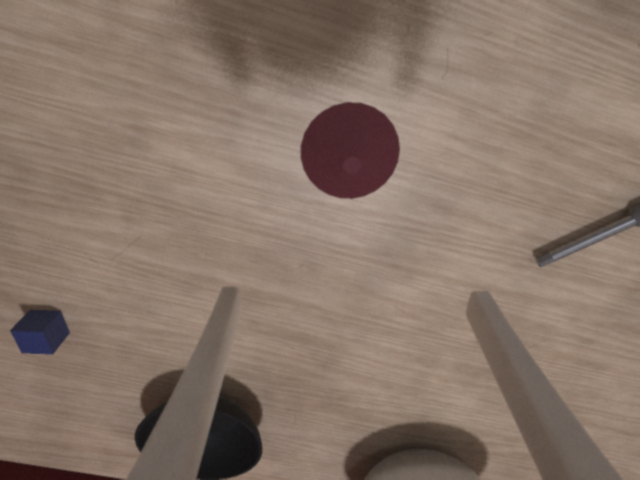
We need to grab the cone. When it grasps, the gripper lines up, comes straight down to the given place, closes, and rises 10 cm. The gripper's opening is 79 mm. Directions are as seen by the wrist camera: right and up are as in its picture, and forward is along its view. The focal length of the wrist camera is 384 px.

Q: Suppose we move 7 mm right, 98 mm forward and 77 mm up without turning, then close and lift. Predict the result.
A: It slips out of the fingers as they lift.

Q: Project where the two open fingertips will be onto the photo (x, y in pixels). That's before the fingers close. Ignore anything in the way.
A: (285, 145) and (417, 148)

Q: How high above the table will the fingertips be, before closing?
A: 14 mm

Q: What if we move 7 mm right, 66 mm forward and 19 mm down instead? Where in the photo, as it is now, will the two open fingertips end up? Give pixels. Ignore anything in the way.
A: (280, 315) and (432, 318)

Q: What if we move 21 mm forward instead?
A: (251, 290) and (447, 293)

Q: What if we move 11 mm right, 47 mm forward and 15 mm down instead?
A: (285, 315) and (453, 318)

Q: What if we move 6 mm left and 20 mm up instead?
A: (223, 241) and (450, 245)
